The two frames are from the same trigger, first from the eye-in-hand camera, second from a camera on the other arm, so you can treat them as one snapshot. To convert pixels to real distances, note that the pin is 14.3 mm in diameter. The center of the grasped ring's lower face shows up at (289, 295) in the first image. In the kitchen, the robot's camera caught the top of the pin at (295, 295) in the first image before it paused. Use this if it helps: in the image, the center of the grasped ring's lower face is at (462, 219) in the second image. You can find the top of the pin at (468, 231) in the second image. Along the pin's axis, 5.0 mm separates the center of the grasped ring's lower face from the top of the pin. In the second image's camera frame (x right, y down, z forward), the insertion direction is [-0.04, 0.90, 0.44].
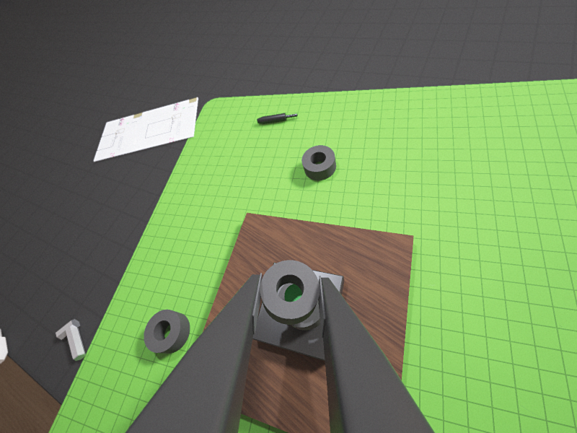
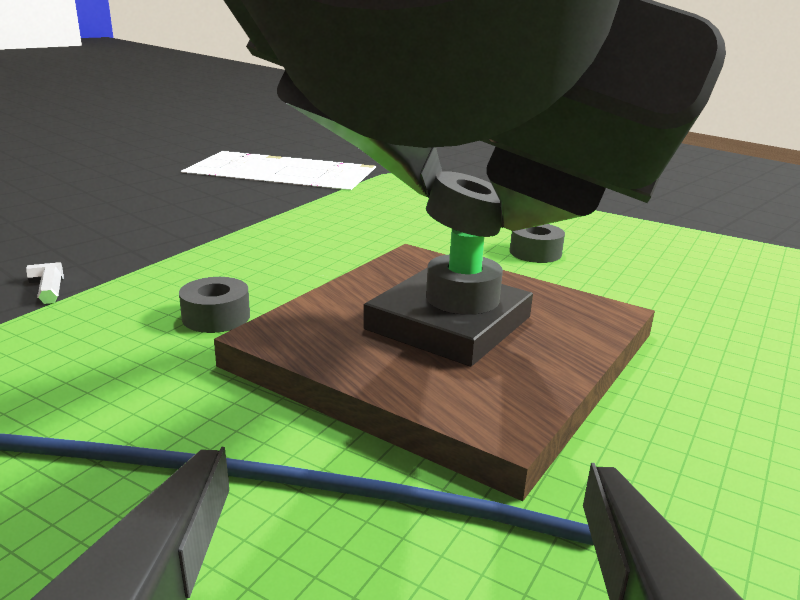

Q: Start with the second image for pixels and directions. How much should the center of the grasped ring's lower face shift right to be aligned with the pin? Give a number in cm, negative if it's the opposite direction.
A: 0.28
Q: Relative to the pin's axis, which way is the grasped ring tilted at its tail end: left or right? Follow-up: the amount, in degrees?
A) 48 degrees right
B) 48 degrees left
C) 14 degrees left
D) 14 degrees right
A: D
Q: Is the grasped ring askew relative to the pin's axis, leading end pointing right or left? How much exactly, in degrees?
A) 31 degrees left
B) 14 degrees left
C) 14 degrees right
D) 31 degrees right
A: B
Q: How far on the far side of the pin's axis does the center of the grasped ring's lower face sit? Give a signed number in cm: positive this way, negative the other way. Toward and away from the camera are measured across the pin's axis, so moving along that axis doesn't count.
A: -0.08
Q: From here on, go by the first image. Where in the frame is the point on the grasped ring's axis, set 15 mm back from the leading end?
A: (290, 287)
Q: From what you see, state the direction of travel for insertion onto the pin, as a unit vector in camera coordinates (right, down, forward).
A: [0.23, 0.47, 0.85]
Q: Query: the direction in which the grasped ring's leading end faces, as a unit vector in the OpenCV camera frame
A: [-0.01, 0.53, 0.85]
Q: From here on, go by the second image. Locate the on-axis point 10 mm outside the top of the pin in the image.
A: (469, 208)
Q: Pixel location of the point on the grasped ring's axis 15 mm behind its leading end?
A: (473, 186)
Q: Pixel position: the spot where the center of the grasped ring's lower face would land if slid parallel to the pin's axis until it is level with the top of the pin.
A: (461, 231)
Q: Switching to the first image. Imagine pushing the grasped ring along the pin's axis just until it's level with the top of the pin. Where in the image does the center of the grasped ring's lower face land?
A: (291, 297)
